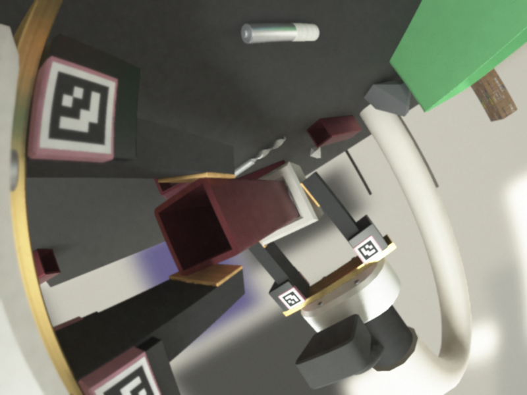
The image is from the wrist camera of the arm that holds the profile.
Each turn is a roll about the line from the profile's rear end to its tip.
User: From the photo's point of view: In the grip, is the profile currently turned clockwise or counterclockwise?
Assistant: counterclockwise
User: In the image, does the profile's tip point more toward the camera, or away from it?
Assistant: away
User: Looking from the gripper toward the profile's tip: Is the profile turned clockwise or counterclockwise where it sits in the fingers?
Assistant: counterclockwise
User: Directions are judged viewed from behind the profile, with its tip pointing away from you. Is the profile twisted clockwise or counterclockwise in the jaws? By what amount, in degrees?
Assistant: counterclockwise, 23.1°
